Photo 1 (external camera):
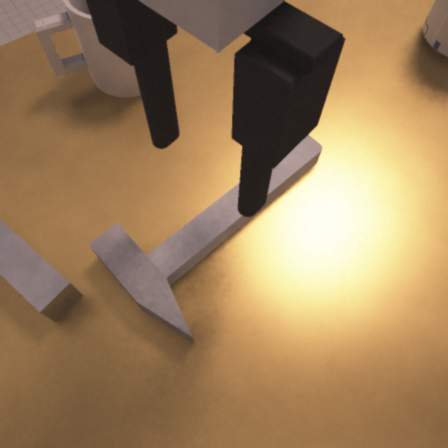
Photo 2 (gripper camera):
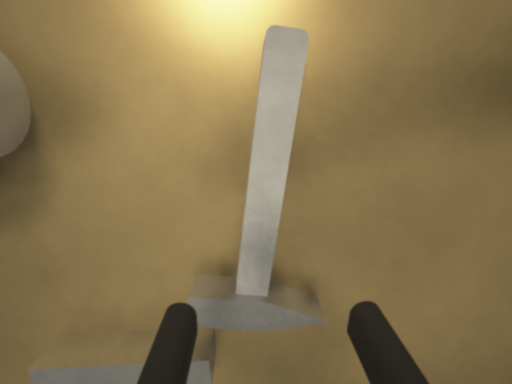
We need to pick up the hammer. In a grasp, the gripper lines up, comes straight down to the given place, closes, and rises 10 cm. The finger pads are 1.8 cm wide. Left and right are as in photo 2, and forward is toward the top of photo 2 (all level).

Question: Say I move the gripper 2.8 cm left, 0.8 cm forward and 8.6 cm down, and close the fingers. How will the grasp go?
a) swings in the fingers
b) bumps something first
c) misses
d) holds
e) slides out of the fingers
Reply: b
